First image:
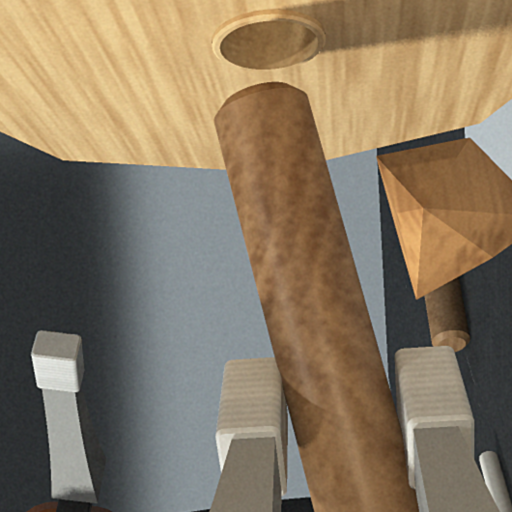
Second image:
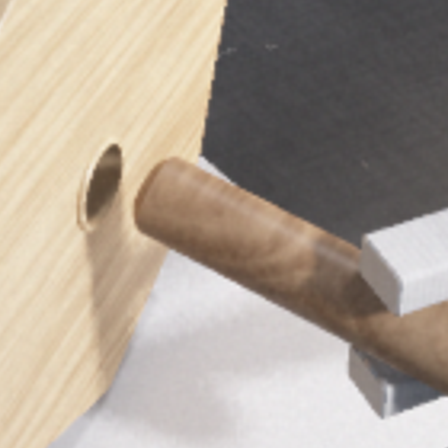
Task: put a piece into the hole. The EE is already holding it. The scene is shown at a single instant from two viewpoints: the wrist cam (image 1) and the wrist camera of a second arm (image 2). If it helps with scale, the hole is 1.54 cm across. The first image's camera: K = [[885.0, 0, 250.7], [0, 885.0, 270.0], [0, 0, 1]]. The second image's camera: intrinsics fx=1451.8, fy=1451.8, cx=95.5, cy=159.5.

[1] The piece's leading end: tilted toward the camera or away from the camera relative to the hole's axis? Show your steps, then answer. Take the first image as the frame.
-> If it were straight, the piece would be seen about 65° from end-on
It's seen about 69° from end-on
Its tail end leans 69 - 65 = 4° away from the camera, so its leading end points toward the camera
Final answer: Toward

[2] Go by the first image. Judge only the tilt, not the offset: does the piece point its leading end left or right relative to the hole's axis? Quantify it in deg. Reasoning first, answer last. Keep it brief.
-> Leading end at [257, 98]
50 mm back along its center line: [343, 416]
If it were straight, that would be at [276, 425]
The difference has a component of 68.3 px right
At about 7.04 px/mm, that's 68.3 / 7.04 = 9.7 mm
Its tail end leans asin(9.7 / 50) = 11° that way, so its leading end points left
Final answer: 11° left
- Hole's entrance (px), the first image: [268, 46]
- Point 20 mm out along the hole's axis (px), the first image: [276, 166]
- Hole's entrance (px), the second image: [104, 185]
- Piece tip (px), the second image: [148, 188]
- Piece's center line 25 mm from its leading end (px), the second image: [274, 254]
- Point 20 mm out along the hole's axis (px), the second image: [207, 215]
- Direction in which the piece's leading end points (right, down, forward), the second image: [-0.85, -0.44, 0.28]
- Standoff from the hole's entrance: 8.6 mm
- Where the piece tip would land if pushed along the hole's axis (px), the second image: [104, 175]
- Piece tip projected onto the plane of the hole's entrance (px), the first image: [254, 47]
